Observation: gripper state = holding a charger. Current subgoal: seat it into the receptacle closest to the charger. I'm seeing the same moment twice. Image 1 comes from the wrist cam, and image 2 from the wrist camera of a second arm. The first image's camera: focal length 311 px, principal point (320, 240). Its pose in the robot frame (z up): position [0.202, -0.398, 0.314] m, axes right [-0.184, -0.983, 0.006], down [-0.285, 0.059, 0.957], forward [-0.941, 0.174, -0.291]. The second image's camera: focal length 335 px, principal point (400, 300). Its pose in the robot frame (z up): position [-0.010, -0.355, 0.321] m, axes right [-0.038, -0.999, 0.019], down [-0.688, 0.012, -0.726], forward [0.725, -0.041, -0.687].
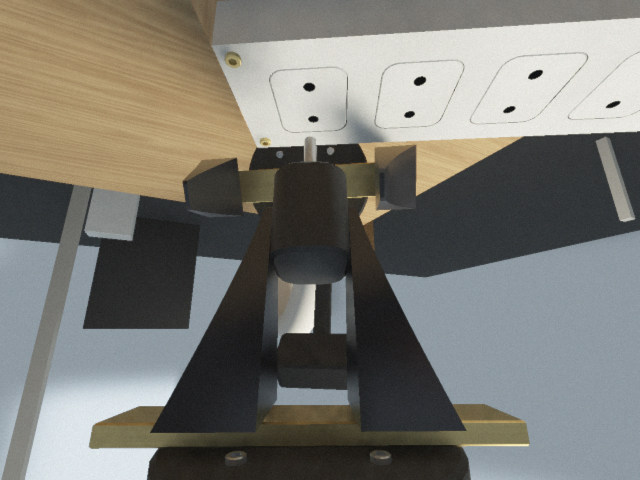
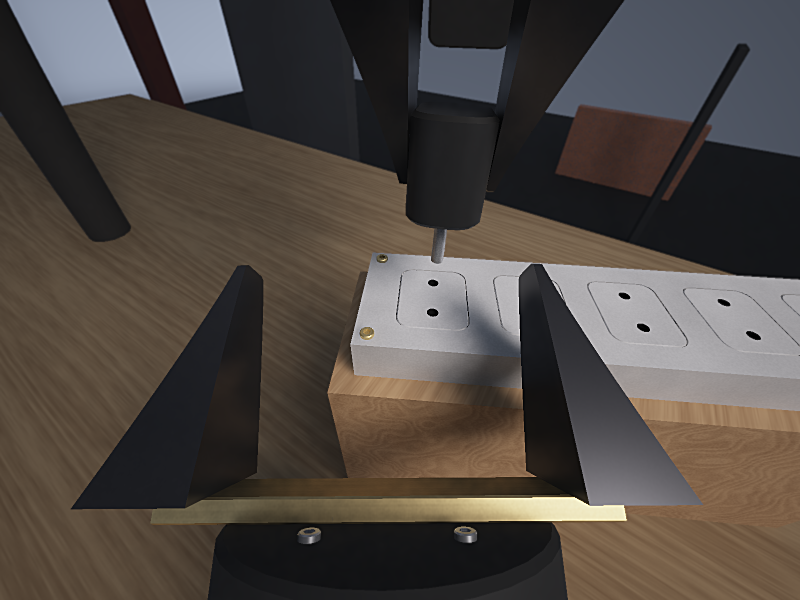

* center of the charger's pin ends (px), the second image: (438, 249)
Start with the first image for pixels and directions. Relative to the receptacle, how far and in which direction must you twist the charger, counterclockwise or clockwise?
Twist it 4° counterclockwise.
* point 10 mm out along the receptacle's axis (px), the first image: (311, 124)
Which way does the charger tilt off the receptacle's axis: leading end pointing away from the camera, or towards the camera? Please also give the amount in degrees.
away, 8°
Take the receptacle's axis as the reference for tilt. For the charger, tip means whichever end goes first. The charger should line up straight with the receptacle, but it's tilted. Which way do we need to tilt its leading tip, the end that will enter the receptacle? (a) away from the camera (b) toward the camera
b
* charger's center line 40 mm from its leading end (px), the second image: (452, 135)
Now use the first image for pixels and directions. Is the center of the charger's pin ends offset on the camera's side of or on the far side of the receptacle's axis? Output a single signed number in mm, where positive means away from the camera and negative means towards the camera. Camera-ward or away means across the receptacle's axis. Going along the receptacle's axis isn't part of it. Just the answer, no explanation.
0.0
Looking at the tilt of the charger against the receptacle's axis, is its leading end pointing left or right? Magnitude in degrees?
0°
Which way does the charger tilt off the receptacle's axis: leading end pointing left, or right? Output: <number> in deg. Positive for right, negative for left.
0
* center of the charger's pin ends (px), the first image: (310, 156)
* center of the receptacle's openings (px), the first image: (311, 104)
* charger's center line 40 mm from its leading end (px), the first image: (311, 249)
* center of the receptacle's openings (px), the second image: (432, 297)
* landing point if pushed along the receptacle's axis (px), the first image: (311, 104)
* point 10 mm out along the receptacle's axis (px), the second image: (434, 279)
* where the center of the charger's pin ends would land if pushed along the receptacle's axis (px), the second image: (432, 297)
